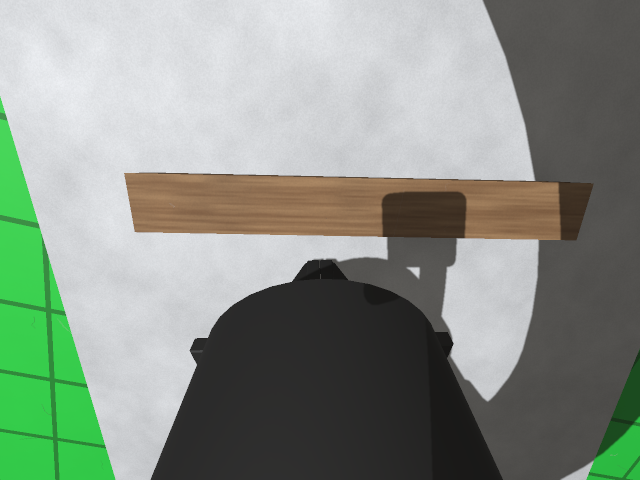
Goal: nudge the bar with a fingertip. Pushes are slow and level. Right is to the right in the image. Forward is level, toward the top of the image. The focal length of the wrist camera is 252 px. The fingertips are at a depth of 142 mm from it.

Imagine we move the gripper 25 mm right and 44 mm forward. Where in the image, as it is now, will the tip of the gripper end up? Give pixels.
(367, 186)

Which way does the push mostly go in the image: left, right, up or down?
up

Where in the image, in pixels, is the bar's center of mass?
(356, 205)

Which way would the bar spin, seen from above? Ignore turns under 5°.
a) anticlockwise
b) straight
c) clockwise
b
